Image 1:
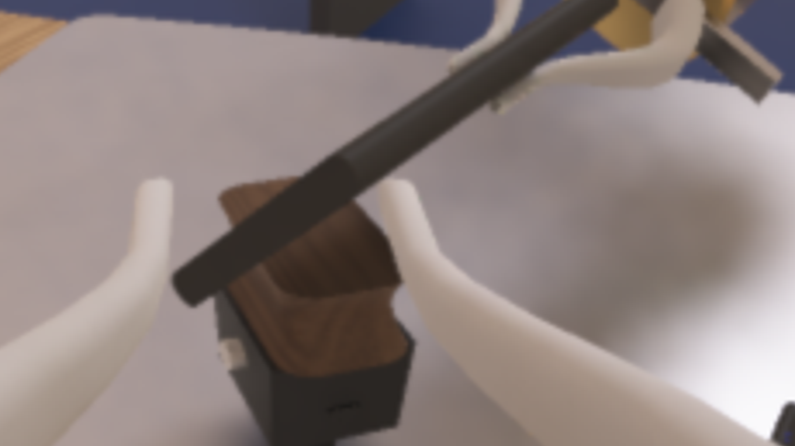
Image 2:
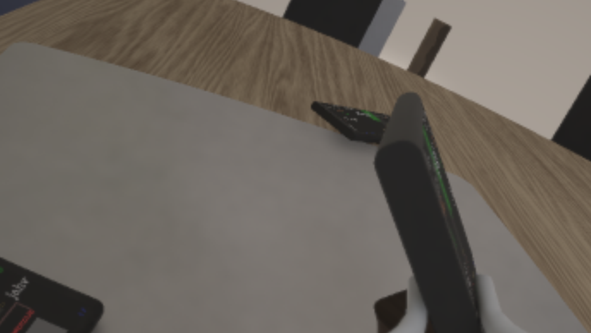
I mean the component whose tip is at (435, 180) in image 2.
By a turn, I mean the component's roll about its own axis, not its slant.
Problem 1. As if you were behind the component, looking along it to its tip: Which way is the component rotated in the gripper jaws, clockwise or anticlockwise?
anticlockwise
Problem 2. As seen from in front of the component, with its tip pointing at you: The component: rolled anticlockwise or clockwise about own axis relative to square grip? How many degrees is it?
19° clockwise
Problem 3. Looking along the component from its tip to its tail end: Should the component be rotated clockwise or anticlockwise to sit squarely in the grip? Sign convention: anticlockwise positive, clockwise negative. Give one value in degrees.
+19
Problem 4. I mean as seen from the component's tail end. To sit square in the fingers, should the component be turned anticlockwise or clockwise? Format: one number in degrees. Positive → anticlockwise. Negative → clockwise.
-19
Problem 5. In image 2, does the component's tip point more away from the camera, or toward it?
away
